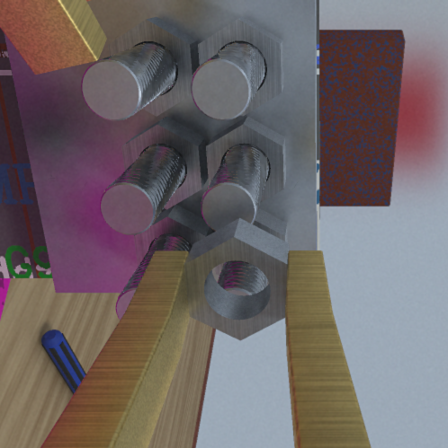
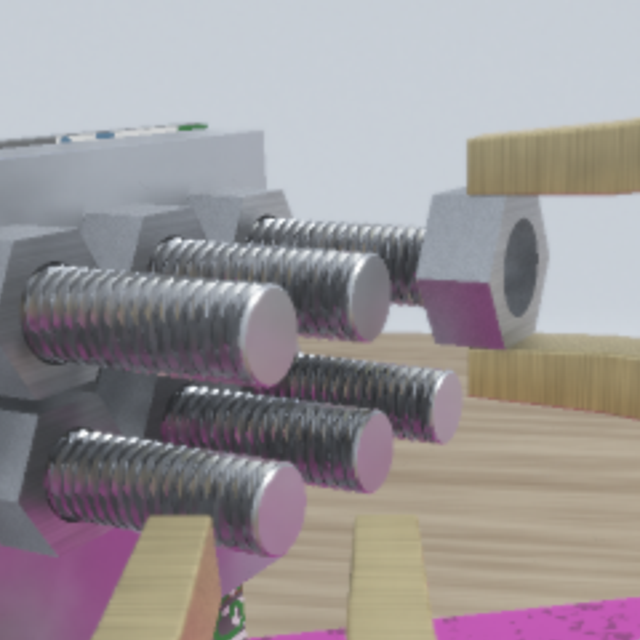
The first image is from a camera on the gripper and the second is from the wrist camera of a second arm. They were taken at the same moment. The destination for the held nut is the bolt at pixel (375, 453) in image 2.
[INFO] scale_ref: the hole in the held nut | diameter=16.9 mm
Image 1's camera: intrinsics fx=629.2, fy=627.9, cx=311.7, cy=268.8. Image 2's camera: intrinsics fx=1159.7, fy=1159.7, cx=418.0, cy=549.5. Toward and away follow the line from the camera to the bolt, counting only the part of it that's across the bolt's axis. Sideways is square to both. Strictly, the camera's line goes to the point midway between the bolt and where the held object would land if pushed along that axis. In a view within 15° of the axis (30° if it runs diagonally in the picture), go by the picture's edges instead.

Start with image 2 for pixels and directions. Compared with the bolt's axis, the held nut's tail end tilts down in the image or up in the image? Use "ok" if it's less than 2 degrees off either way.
ok

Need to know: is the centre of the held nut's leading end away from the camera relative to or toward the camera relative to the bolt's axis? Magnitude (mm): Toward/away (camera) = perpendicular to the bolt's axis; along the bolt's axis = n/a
away, 4.7 mm

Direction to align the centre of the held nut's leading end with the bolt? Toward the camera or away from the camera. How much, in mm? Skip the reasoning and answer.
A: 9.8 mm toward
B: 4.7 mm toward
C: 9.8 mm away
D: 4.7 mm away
B

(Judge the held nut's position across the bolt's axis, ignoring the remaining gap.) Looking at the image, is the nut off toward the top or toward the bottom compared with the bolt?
It's off toward the top of the image.

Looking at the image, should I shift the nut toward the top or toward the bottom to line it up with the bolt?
Shift it toward the bottom of the image.
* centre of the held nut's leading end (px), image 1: [242, 268]
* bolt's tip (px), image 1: [127, 209]
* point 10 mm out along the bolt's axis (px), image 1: [116, 222]
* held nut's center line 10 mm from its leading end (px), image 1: [238, 284]
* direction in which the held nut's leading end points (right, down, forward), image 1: [0.00, -0.42, 0.91]
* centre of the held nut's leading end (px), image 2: [450, 264]
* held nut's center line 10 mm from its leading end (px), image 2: [502, 267]
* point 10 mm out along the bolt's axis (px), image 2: [425, 460]
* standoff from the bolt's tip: 8.6 mm
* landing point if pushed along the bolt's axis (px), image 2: [407, 261]
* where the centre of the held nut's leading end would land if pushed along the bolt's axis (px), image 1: [246, 255]
